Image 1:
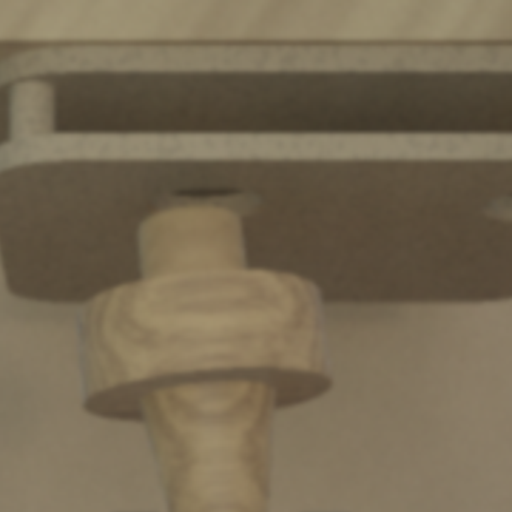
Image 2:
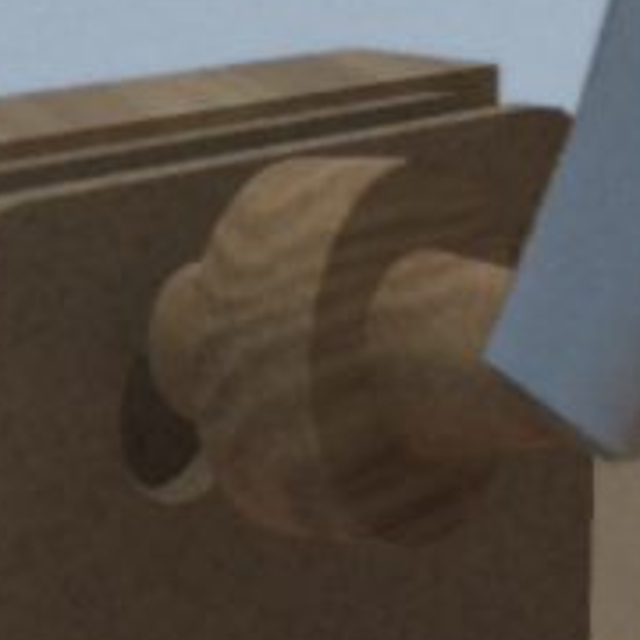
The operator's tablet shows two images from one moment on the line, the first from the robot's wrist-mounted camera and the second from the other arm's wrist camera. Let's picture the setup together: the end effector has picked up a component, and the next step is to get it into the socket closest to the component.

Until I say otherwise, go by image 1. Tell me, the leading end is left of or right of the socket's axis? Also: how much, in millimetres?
left, 2.2 mm

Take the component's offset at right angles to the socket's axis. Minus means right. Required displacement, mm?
-2.2 mm

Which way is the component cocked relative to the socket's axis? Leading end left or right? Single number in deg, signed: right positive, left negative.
-4

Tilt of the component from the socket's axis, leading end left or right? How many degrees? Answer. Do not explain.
left, 4°

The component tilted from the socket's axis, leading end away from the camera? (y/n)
yes

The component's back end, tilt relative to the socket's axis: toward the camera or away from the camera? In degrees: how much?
toward, 4°

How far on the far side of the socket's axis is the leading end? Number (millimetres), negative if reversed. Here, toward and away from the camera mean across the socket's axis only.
-6.9

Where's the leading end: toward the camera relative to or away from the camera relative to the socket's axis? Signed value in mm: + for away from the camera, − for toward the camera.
-6.9
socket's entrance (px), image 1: (206, 205)
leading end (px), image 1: (188, 223)
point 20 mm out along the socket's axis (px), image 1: (211, 371)
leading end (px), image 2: (196, 341)
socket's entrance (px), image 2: (184, 410)
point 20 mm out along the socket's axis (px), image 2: (390, 454)
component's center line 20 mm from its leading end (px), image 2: (420, 355)
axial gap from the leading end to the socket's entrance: 4.0 mm
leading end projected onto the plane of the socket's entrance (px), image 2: (156, 333)
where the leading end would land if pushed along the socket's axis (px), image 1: (187, 190)

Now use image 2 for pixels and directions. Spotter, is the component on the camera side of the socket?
Yes
